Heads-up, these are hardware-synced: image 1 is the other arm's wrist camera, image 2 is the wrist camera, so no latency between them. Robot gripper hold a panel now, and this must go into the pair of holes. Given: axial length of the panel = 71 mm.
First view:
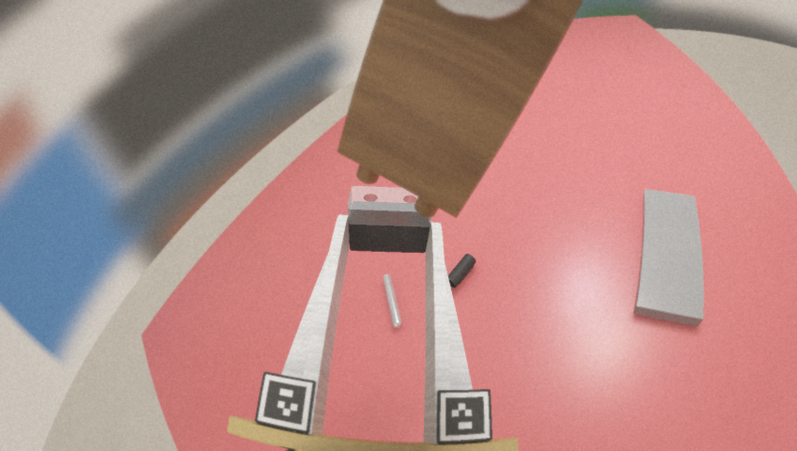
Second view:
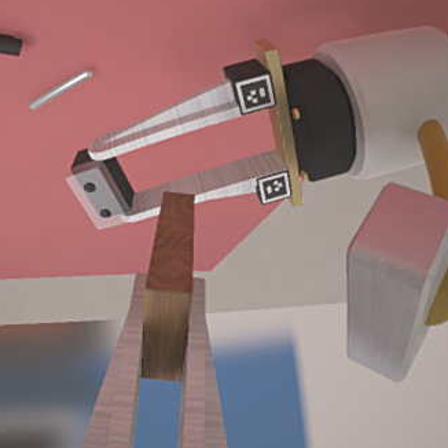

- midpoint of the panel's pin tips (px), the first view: [394, 194]
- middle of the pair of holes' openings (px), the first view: [390, 198]
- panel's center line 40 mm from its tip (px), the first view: [462, 43]
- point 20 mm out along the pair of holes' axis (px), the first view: [393, 156]
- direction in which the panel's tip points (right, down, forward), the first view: [-0.32, 0.67, 0.66]
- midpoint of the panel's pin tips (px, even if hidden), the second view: [176, 222]
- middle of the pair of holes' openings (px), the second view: [97, 200]
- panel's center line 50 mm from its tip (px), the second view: [169, 294]
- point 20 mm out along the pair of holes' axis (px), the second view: [89, 228]
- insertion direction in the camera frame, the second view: [0.05, -0.75, 0.66]
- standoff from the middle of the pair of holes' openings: 29 mm
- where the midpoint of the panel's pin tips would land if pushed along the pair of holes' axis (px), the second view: [180, 179]
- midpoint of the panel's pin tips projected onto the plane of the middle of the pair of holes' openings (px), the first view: [389, 272]
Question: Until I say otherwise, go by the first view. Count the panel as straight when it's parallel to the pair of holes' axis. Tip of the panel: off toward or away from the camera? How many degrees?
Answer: Away, 5°
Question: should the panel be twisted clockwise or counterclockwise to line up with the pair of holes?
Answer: counterclockwise
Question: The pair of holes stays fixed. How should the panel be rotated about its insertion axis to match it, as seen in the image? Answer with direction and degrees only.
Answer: counterclockwise 24 degrees
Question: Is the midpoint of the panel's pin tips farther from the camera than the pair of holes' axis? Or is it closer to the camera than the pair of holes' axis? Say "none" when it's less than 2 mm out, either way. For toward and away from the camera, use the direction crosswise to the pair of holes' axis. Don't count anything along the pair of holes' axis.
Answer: closer
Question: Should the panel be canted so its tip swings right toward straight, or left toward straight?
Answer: Right
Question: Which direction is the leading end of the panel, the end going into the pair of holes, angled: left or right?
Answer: left
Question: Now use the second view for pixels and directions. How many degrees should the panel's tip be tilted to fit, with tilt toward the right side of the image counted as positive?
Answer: -3°
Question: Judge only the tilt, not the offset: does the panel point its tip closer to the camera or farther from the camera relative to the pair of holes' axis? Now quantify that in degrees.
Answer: farther, 16°
